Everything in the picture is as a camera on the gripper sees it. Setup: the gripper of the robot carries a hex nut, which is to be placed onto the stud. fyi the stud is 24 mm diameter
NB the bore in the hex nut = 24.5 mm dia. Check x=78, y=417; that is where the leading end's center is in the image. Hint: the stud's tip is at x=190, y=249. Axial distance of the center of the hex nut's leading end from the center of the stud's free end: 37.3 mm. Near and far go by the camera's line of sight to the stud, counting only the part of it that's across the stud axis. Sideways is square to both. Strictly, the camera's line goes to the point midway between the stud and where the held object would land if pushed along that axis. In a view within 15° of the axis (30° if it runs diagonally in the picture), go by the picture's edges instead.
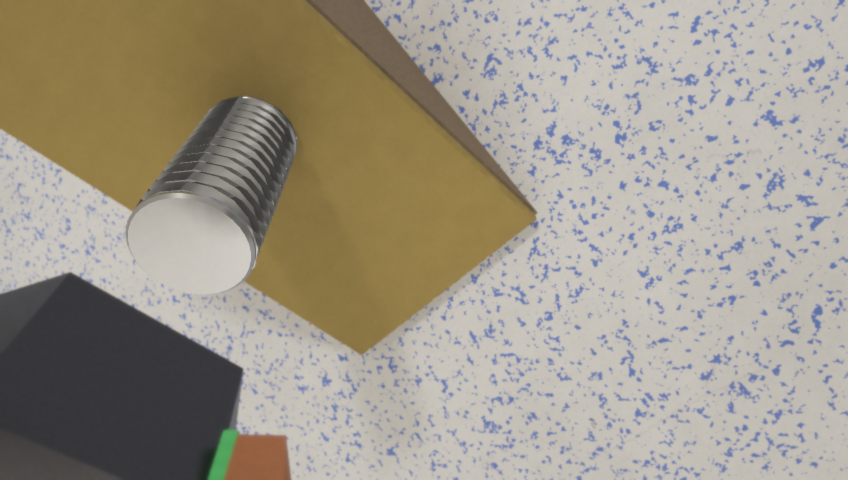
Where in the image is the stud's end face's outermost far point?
x=168, y=287
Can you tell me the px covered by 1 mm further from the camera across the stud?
4.2
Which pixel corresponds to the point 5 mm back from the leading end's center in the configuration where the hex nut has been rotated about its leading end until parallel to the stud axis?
x=57, y=453
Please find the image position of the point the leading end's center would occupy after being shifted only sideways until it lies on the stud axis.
x=95, y=420
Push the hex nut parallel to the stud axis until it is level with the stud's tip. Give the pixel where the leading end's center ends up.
x=178, y=246
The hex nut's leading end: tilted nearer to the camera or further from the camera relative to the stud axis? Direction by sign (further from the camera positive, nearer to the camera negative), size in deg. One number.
8
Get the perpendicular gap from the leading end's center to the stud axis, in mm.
2.1
